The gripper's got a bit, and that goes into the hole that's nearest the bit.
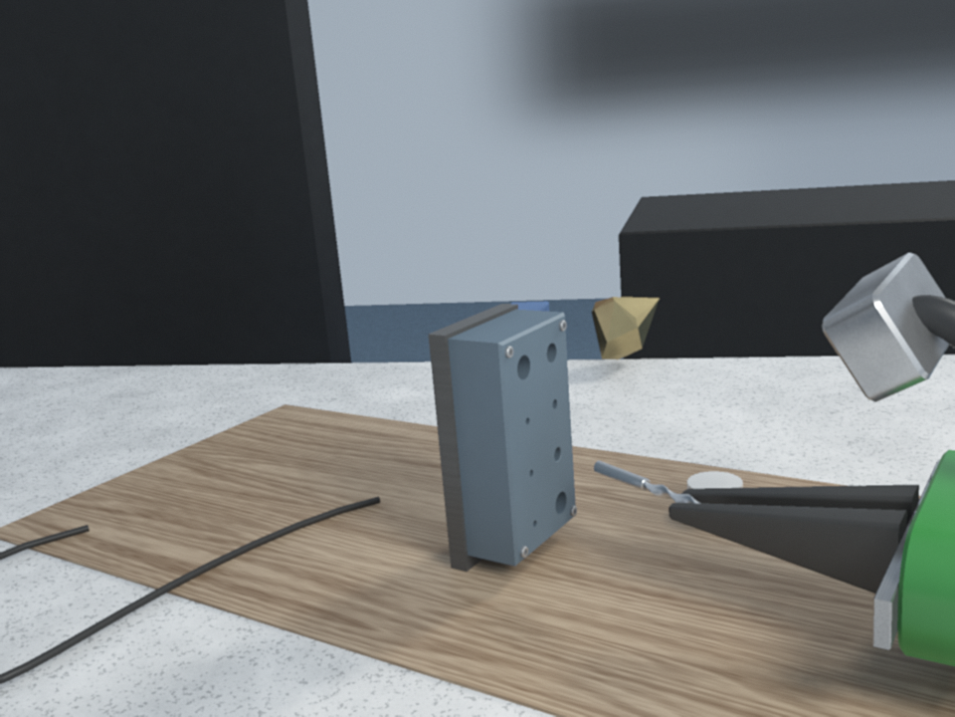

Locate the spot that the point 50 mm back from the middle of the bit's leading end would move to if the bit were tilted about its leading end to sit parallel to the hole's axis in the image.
(693, 481)
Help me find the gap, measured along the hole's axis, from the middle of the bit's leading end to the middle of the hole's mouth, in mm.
23.2 mm
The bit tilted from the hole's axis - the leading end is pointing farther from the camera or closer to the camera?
farther
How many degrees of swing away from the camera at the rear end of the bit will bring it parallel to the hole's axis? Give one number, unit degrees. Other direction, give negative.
18
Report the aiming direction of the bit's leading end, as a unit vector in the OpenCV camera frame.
[-0.60, -0.18, 0.78]
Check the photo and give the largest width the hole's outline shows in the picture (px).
14 px
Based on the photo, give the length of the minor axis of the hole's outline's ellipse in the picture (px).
6 px
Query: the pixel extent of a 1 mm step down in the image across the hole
2.0
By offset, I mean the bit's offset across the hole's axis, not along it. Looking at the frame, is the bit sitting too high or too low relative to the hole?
Too low
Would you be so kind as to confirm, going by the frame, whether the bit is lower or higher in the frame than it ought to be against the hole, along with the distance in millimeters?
Lower, 2.9 mm
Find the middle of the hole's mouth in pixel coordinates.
(558, 454)
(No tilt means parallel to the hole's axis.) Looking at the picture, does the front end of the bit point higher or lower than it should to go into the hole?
higher
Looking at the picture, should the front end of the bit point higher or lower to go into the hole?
lower
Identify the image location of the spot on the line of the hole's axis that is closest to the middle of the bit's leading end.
(598, 460)
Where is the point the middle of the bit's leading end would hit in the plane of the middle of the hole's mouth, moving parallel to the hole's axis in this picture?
(556, 459)
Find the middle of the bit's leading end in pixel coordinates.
(597, 466)
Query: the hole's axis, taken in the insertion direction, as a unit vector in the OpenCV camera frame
[-0.84, -0.08, 0.54]
